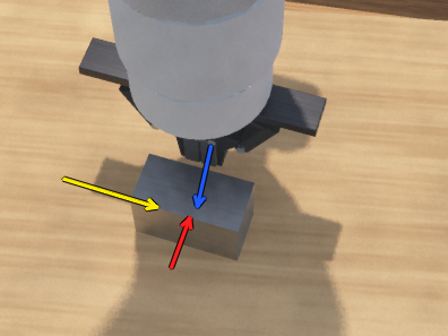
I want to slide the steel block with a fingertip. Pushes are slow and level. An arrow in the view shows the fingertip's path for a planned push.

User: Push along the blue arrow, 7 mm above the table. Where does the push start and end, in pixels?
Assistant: From (211, 146) to (197, 206)

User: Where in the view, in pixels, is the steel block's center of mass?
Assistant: (193, 207)

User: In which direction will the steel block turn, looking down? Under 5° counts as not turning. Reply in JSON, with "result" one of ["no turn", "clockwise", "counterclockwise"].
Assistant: {"result": "no turn"}
